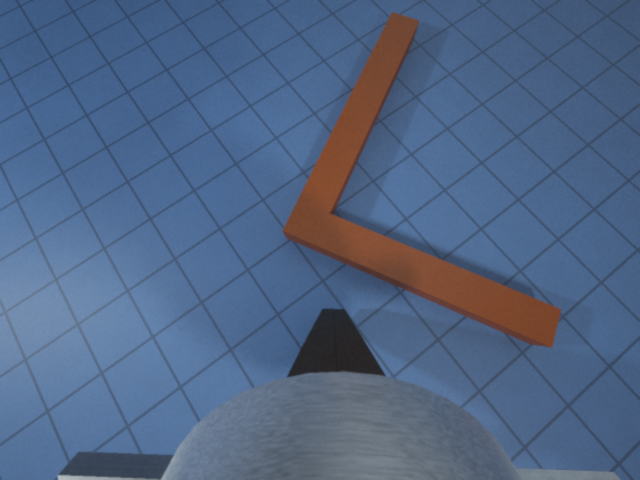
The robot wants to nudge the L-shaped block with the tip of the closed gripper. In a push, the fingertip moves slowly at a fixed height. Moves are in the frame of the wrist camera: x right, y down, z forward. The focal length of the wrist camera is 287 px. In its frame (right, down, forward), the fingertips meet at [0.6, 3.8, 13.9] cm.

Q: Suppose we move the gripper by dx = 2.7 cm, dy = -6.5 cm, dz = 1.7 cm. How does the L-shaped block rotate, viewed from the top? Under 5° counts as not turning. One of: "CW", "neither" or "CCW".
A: neither
